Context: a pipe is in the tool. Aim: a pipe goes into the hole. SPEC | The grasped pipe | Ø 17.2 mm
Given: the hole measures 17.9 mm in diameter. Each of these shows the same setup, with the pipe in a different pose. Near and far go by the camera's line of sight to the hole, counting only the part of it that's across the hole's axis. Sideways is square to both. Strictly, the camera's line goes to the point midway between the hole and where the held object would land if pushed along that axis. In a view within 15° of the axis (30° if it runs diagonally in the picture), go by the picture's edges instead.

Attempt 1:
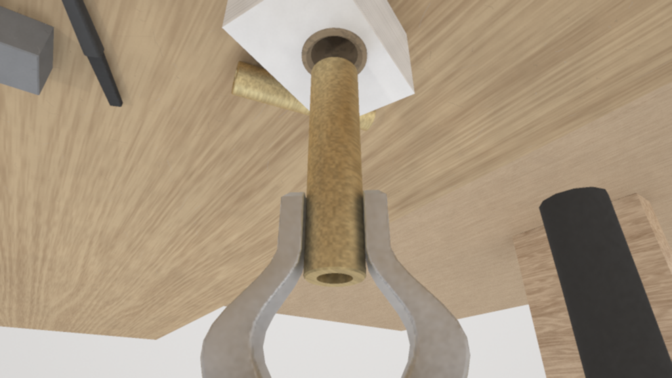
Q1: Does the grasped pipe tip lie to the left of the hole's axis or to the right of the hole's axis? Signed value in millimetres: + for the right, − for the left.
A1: 0.0

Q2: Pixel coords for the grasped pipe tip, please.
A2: (334, 75)

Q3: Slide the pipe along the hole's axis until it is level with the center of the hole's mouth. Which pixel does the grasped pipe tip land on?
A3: (334, 58)

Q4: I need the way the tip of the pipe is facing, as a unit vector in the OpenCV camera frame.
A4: [0.00, -0.87, 0.49]

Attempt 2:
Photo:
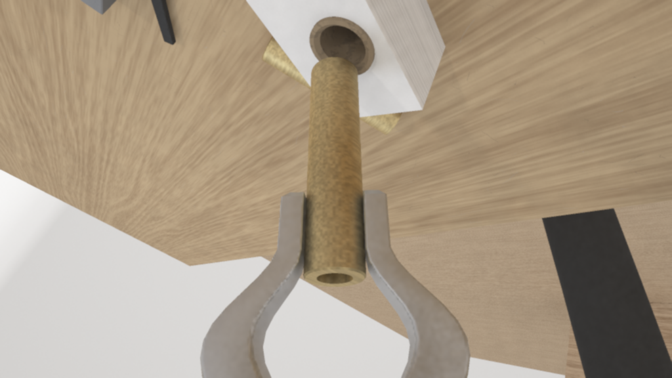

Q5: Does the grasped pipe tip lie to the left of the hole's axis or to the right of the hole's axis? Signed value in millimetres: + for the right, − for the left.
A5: 2.2

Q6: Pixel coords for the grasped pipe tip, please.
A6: (334, 75)

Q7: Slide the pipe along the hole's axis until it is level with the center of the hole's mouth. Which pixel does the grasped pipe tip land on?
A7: (341, 61)

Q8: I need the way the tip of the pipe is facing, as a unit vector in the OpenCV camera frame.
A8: [0.00, -0.87, 0.49]
